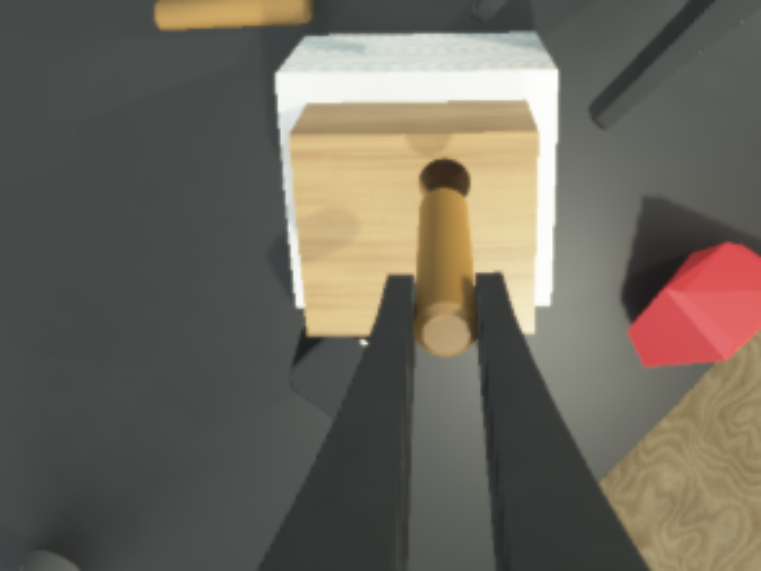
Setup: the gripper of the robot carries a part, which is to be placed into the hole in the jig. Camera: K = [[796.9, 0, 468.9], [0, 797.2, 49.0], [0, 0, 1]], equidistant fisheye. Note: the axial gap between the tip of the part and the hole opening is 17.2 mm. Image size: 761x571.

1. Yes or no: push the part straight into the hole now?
Yes. It's lined up and straight, so push it straight in.
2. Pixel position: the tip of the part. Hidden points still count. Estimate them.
(443, 207)
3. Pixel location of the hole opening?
(444, 183)
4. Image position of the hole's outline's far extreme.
(444, 207)
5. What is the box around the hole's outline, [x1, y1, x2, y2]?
[418, 158, 470, 206]
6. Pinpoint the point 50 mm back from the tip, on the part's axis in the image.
(445, 293)
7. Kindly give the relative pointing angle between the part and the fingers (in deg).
0.3°
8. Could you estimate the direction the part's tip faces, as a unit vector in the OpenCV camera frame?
[-0.04, -0.22, 0.98]
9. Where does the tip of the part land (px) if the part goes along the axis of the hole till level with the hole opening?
(443, 185)
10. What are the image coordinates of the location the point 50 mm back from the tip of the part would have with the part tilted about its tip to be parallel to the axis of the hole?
(445, 293)
